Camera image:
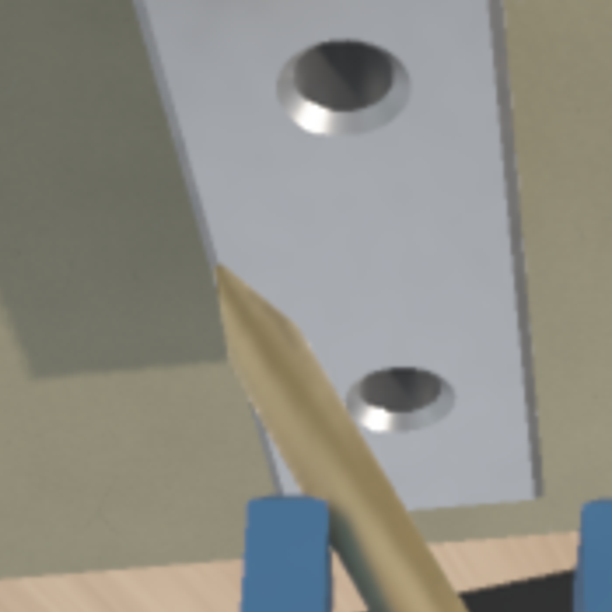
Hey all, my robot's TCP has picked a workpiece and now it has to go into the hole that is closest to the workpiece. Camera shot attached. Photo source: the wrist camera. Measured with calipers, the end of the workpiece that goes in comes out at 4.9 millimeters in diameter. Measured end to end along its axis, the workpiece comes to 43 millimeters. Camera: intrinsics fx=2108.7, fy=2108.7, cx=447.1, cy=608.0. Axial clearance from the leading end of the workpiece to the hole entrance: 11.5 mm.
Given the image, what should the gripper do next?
Tilt the workpiece's back end 23° to the left and 5° further from the camera, pivoting on its tip. Move the workpiece 8.2 mm to the right and 4.3 mm nearer to the camera. Then guide it straight in.

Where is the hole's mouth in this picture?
(343, 88)

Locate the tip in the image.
(219, 268)

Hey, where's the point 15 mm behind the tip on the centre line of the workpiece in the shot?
(315, 434)

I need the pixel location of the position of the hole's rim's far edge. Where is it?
(342, 124)

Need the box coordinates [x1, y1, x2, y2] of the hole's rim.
[292, 51, 394, 124]

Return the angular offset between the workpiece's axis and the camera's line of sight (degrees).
50

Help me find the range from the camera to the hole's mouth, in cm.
14.3 cm

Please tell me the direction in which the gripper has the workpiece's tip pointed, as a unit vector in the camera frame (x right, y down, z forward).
[-0.44, -0.75, 0.49]

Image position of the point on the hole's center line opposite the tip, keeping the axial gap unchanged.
(347, 224)

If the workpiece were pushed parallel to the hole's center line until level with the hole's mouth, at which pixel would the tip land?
(221, 133)
